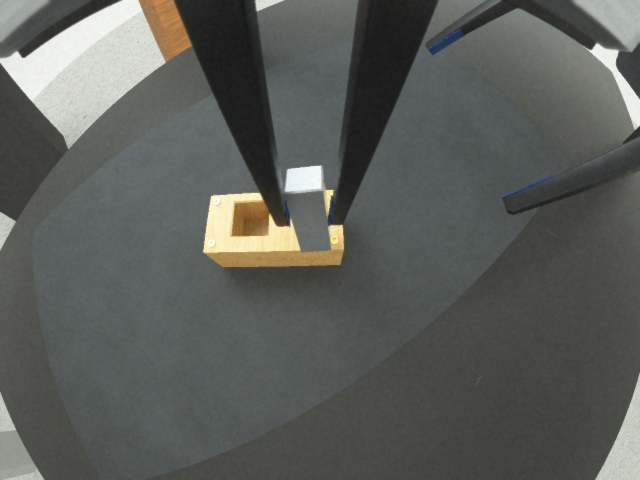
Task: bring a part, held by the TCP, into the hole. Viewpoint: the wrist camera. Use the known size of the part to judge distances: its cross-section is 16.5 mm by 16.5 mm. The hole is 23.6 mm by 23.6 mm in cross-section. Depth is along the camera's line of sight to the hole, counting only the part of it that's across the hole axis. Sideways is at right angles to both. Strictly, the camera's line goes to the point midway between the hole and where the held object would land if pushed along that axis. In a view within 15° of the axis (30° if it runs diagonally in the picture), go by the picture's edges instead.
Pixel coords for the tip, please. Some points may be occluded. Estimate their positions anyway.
(316, 240)
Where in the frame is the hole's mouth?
(250, 218)
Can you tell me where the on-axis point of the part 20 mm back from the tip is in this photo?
(311, 216)
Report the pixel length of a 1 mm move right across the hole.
1.6
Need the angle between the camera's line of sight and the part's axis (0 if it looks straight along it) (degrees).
36
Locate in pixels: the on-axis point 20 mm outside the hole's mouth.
(241, 203)
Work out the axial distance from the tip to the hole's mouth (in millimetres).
6.7
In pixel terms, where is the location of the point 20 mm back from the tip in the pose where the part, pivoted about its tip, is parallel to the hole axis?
(315, 226)
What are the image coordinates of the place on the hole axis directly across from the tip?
(247, 213)
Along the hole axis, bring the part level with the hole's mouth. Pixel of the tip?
(316, 243)
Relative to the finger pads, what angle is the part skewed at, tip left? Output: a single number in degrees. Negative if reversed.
-7
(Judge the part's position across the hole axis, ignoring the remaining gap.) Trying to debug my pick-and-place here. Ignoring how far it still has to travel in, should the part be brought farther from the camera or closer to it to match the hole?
Farther
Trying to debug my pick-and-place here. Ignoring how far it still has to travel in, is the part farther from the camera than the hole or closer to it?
Closer
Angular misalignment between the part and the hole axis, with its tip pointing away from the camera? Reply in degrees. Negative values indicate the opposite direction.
-17
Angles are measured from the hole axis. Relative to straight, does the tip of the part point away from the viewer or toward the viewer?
toward
